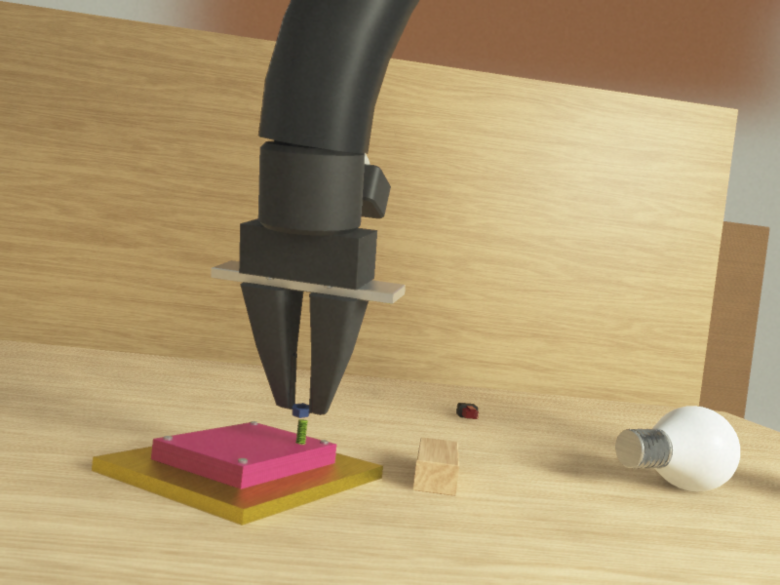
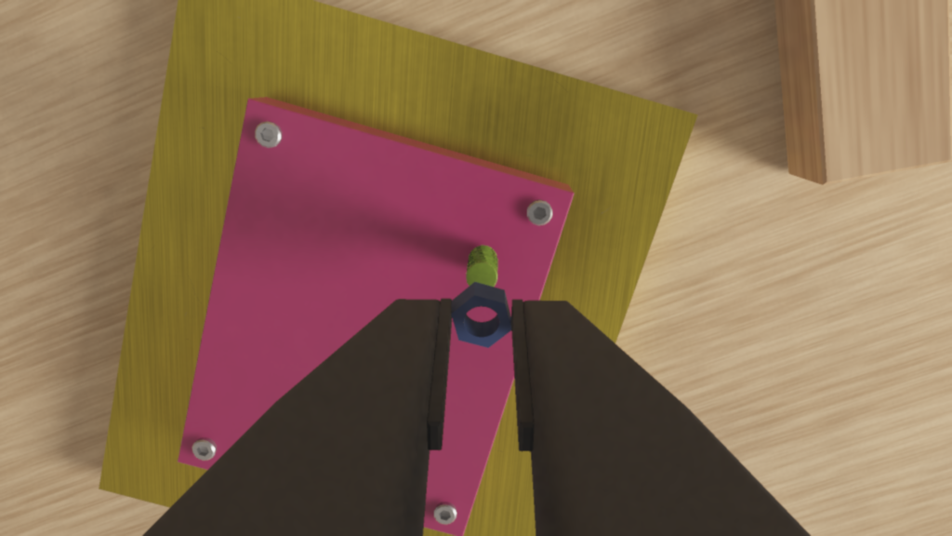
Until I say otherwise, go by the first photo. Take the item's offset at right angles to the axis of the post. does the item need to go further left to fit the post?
no
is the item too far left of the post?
yes
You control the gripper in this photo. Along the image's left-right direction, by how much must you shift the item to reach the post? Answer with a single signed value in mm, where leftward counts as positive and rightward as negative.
-1 mm
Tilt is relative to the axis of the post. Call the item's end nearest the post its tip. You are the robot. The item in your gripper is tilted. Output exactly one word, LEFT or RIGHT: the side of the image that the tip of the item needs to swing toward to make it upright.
LEFT
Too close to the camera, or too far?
Too close.
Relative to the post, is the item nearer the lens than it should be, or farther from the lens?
Nearer
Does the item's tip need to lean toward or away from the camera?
It needs to lean toward the camera.
